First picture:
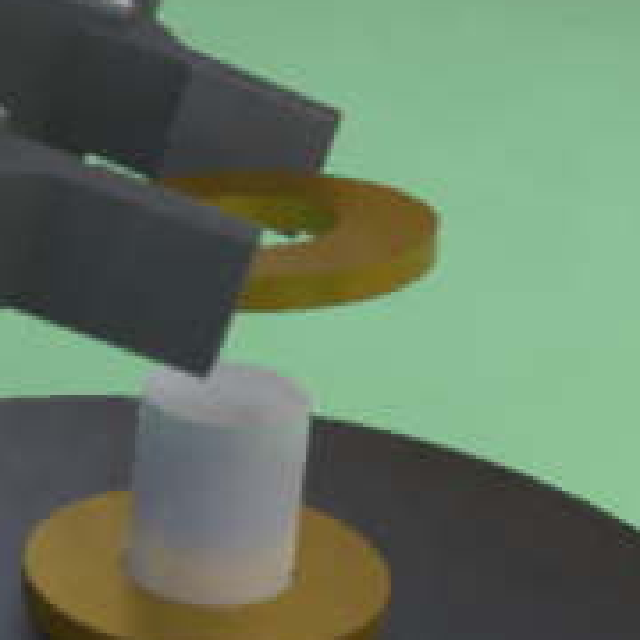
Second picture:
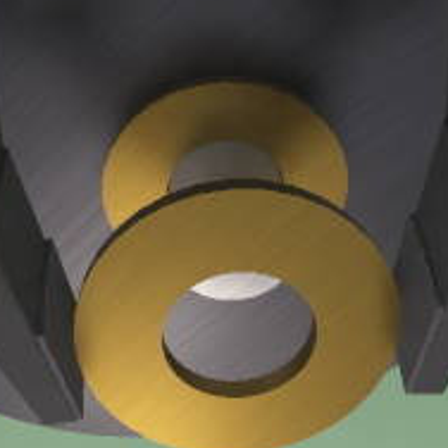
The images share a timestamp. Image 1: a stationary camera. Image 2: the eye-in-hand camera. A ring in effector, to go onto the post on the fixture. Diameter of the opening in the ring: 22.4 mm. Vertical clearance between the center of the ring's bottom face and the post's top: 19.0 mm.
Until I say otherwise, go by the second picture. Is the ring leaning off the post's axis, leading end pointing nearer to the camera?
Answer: no
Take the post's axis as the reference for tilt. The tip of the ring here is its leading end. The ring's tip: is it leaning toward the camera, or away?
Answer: away
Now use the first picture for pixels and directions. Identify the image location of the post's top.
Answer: (226, 393)
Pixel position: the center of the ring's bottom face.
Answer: (250, 254)
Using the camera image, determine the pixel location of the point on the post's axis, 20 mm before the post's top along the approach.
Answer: (243, 243)
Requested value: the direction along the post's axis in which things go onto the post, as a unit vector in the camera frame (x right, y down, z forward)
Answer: [-0.11, 0.98, 0.18]
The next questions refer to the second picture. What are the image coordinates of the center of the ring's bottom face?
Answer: (237, 323)
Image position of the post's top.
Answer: (233, 250)
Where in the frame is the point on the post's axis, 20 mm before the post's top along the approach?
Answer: (242, 320)
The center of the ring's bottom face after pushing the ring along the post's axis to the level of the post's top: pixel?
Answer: (229, 256)
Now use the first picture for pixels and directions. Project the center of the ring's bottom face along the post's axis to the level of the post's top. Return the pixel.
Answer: (235, 397)
